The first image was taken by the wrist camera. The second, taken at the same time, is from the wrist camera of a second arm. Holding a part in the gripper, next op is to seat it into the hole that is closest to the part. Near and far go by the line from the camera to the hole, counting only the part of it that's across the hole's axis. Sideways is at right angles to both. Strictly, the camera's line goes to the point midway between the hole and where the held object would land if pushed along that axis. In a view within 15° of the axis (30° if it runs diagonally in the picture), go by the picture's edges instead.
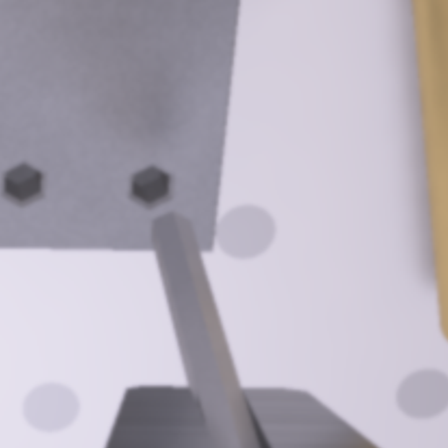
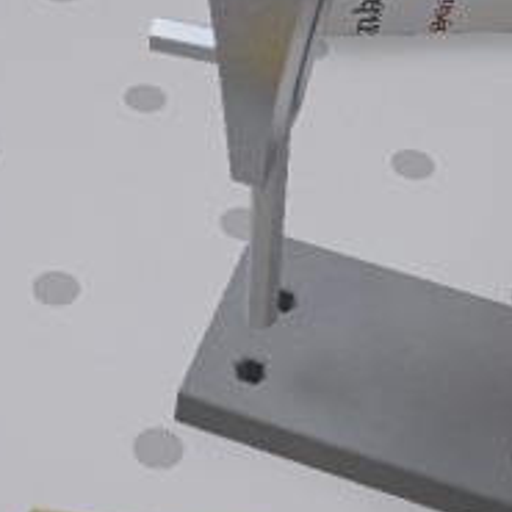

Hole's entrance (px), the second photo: (251,369)
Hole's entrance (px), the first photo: (151,186)
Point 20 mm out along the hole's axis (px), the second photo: (267,278)
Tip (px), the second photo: (260,319)
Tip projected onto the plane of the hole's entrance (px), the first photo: (151,186)
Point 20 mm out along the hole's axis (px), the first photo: (186,263)
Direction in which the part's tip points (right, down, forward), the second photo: [0.03, 0.74, 0.67]
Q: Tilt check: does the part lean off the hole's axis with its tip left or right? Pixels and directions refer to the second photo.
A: Right
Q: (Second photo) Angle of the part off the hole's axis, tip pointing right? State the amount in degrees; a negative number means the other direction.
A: 4
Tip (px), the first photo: (170,228)
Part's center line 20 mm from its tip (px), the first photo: (199,331)
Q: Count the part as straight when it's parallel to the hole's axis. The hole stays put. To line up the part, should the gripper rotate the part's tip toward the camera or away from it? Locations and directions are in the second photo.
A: Rotate the tip 4° away from the camera.
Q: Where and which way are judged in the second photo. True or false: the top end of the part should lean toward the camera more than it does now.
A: True
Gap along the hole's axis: 11.3 mm
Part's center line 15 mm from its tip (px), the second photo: (265,240)
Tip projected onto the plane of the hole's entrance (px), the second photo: (251,369)
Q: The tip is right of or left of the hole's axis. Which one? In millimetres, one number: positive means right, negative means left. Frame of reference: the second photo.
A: 0.0
